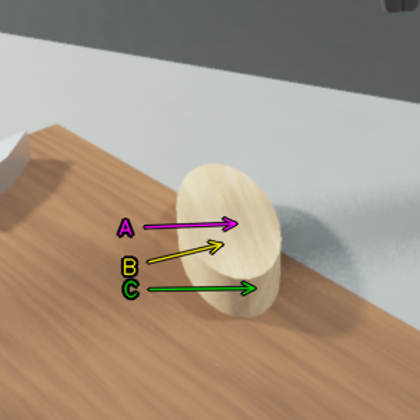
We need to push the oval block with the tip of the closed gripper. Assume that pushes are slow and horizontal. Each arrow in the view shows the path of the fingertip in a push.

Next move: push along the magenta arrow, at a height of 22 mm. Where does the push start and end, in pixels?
From [145, 227] to [235, 223]

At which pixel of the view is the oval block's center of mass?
[227, 233]

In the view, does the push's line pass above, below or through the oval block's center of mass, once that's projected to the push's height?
Through it

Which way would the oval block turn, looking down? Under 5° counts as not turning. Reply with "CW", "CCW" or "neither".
neither
